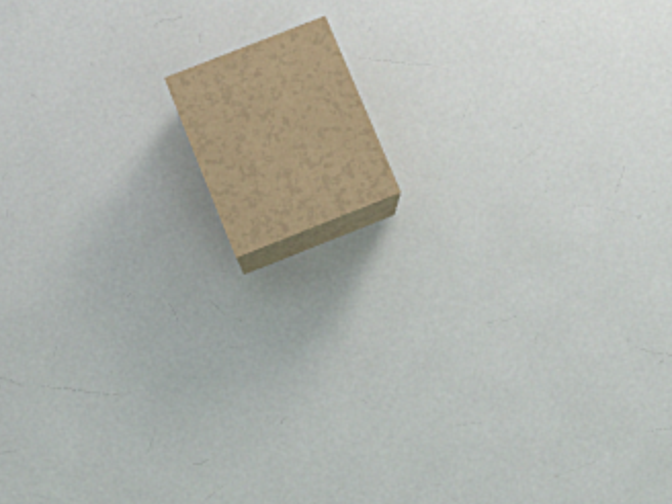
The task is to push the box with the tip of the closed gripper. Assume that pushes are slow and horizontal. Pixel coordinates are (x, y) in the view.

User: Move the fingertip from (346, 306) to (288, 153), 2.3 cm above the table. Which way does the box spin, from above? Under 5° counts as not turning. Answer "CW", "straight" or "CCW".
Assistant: straight
